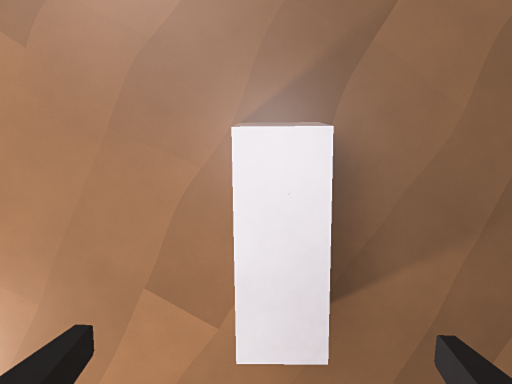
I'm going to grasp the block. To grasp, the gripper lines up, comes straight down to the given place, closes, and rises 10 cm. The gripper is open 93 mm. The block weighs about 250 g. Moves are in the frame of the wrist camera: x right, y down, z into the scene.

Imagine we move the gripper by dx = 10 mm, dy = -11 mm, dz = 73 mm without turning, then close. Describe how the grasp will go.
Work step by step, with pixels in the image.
Open fingertips: (177, 257) and (390, 263)
Their height above the table: 62 mm
Way in: clear.
Between the pads: nothing. They close 5 mm short of it.
Answer: The fingers miss it, and close on air.

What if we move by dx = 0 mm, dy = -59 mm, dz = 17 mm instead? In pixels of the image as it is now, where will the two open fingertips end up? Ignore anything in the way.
(113, 131) and (413, 136)
